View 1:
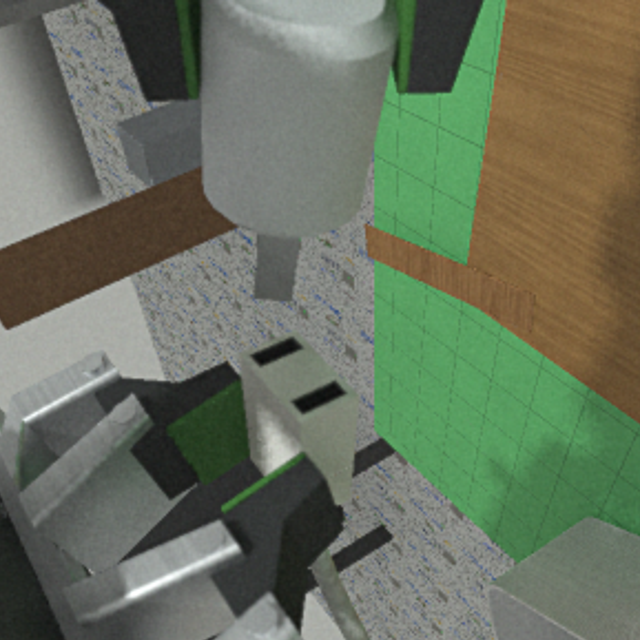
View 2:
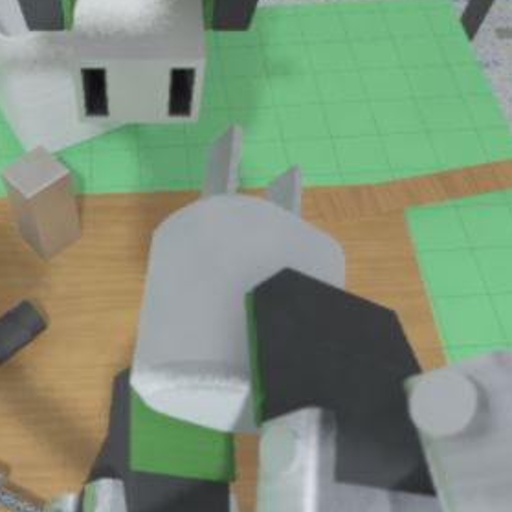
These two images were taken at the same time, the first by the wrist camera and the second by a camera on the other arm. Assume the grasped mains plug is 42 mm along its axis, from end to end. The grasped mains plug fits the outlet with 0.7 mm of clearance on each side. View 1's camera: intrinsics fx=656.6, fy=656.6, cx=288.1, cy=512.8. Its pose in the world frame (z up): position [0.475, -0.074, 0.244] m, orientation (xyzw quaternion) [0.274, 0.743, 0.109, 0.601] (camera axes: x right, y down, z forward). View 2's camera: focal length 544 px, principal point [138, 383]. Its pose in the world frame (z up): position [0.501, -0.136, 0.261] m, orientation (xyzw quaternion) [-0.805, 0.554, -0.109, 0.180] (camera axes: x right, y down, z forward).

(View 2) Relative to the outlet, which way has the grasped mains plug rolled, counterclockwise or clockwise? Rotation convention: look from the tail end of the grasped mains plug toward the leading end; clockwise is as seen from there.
clockwise

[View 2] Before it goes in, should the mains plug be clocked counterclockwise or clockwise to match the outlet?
counterclockwise

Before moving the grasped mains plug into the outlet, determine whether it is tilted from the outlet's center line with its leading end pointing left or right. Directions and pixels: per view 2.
right

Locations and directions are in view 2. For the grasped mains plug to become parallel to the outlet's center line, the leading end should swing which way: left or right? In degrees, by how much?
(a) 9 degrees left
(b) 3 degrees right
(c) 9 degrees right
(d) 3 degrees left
a

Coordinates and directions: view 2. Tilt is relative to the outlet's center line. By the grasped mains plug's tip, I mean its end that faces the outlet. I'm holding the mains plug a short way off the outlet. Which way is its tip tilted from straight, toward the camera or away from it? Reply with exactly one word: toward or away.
toward

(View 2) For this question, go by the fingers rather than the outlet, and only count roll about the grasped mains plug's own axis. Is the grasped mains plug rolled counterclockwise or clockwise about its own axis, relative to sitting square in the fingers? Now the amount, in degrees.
0 degrees

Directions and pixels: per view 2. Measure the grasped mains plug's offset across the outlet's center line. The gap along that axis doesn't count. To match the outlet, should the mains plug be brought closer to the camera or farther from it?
Closer

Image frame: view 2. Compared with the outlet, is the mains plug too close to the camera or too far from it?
Too far

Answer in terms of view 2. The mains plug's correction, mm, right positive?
-17.3 mm

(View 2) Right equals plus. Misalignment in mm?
17.3 mm
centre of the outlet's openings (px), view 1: [297, 373]
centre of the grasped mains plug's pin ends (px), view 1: [273, 273]
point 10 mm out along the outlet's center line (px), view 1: [296, 322]
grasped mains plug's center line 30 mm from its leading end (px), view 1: [292, 86]
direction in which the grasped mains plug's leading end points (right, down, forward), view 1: [-0.10, 0.51, 0.85]
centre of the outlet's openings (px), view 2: [138, 93]
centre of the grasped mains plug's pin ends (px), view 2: [255, 155]
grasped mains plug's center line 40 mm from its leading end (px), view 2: [232, 398]
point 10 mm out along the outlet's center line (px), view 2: [138, 145]
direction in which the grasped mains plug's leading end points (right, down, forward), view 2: [0.14, -0.95, 0.29]
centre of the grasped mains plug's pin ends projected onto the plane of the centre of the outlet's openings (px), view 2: [253, 129]
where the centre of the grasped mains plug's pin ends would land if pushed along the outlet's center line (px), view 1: [274, 299]

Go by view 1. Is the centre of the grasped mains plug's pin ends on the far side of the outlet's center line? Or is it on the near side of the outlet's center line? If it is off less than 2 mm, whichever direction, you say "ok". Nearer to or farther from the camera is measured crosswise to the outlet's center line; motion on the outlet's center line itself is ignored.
far side

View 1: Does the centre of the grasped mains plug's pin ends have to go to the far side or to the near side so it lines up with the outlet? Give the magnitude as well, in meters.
near side, 0.0194 m
